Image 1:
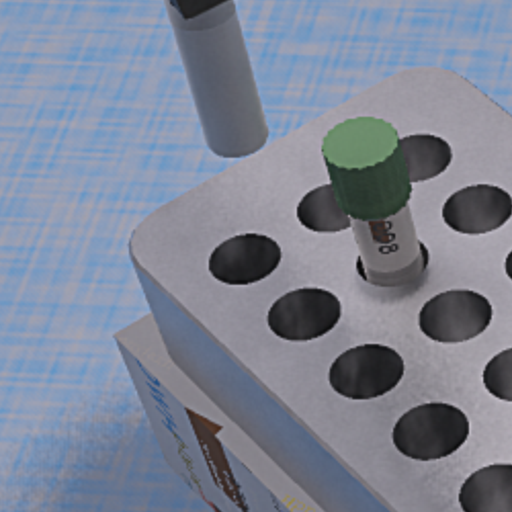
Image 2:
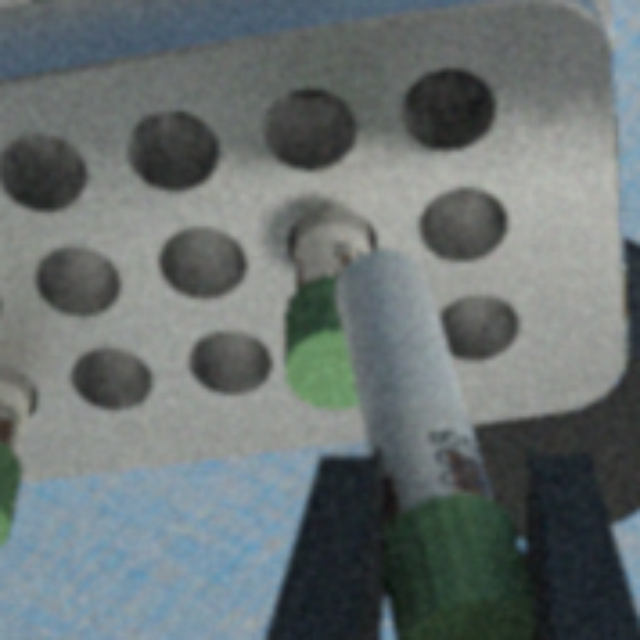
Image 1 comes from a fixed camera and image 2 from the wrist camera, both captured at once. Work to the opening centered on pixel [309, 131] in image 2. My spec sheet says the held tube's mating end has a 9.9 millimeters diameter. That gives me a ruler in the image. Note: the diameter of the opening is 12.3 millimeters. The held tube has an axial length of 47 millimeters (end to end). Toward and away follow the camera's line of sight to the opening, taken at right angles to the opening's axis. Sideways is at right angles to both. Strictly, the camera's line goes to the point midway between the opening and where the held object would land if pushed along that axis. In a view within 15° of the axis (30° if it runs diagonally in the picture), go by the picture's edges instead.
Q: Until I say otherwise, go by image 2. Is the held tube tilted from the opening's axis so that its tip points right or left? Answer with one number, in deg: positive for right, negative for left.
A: -6
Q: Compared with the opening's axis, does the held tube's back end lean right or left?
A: right
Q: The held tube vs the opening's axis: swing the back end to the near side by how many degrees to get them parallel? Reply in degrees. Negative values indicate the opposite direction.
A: +4
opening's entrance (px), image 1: (304, 314)
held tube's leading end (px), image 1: (238, 141)
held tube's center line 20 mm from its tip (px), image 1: (207, 30)
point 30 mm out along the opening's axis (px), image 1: (260, 179)
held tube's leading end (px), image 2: (379, 281)
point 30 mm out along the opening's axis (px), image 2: (309, 269)
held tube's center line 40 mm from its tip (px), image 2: (454, 576)
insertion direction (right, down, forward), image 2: [-0.09, -0.59, 0.80]
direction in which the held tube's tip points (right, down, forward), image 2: [-0.20, -0.63, 0.75]
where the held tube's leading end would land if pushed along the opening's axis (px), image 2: (368, 131)
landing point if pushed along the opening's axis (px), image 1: (286, 287)
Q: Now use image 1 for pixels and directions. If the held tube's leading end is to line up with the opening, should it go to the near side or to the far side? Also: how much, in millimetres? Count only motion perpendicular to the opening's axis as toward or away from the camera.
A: near side, 7 mm
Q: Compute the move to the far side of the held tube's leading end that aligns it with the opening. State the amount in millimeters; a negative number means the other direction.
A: -7
